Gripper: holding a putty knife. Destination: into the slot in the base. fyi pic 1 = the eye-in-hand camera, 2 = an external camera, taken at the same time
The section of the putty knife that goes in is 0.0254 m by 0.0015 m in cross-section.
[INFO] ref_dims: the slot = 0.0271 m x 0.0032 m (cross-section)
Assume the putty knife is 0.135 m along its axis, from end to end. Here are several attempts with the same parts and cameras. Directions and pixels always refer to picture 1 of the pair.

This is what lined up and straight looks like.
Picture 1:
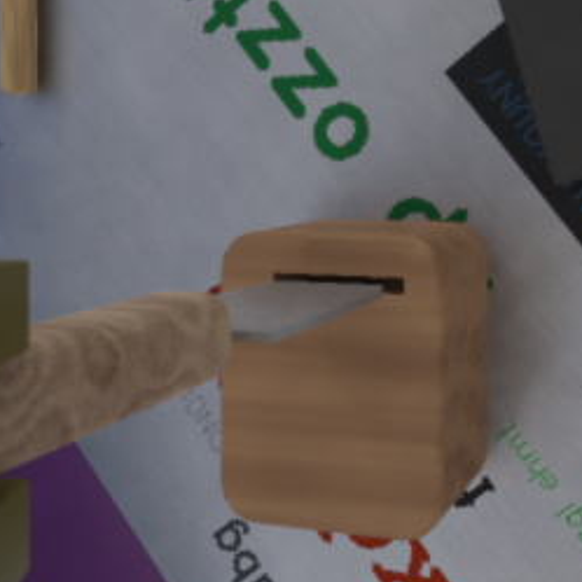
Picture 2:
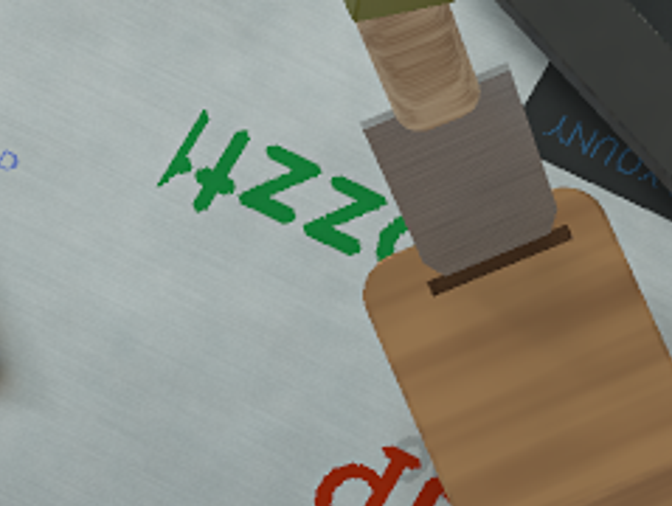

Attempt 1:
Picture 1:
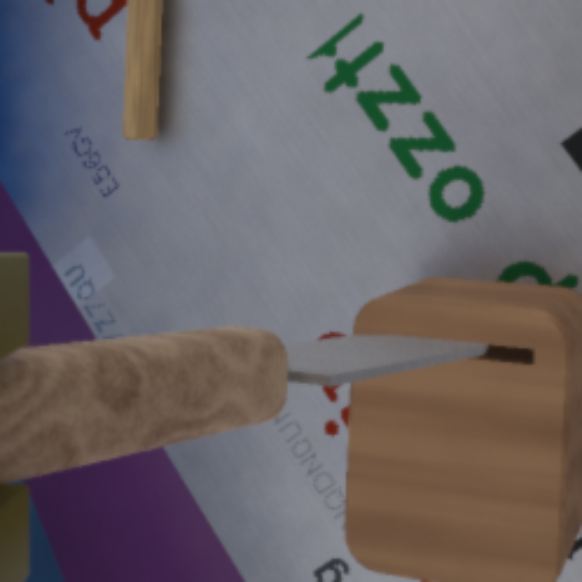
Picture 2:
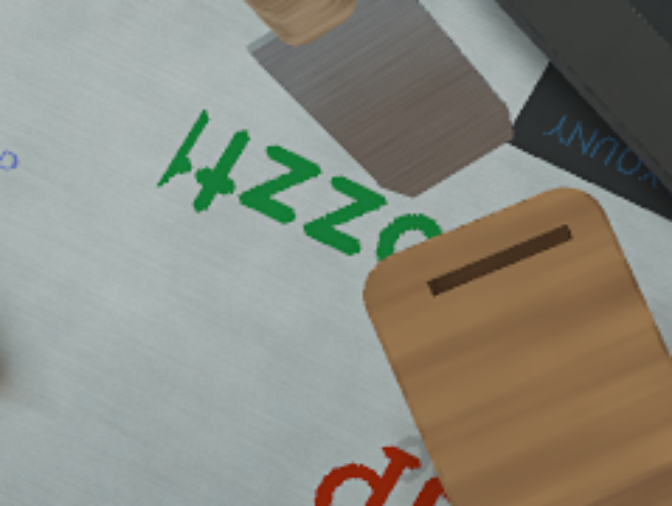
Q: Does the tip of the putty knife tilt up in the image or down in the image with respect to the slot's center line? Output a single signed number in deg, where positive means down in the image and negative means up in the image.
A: +4

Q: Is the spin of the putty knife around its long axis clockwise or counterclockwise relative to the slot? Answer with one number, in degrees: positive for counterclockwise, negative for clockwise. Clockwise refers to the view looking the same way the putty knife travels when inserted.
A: +2

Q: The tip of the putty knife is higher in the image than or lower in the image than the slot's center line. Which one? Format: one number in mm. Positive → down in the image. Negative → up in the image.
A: -5.9

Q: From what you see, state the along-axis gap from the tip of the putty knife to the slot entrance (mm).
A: 24.4

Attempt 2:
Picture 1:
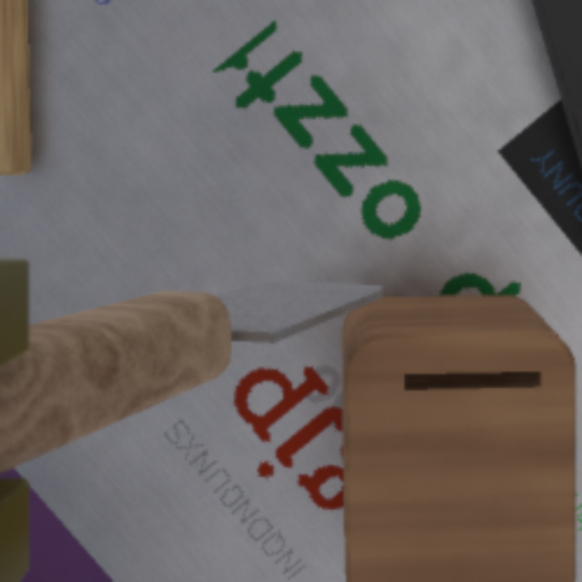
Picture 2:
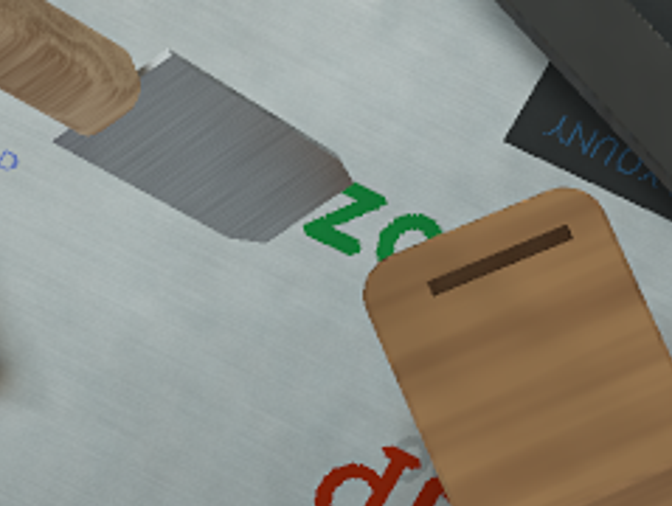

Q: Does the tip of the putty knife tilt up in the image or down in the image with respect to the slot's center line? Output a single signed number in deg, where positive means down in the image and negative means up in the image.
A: +3

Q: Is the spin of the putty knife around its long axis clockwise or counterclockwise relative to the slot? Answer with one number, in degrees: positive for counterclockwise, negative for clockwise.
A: 0

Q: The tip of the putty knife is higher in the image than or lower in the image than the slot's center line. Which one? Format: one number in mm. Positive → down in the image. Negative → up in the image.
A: -20.1

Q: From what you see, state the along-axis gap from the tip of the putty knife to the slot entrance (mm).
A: 4.5
